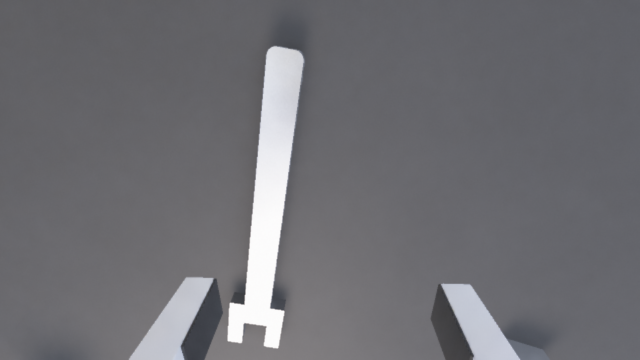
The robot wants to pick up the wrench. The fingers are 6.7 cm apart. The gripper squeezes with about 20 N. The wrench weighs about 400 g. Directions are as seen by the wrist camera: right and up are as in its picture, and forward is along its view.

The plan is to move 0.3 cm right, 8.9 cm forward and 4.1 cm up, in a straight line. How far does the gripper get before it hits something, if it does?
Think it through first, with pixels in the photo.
Path of the gripper's tip: (326, 298) to (328, 173)
Height above the table: 10.1 cm to 0.3 cm
After 9.1 cm, a finger hits the wrench at (269, 166).
Answer: About 9.1 cm
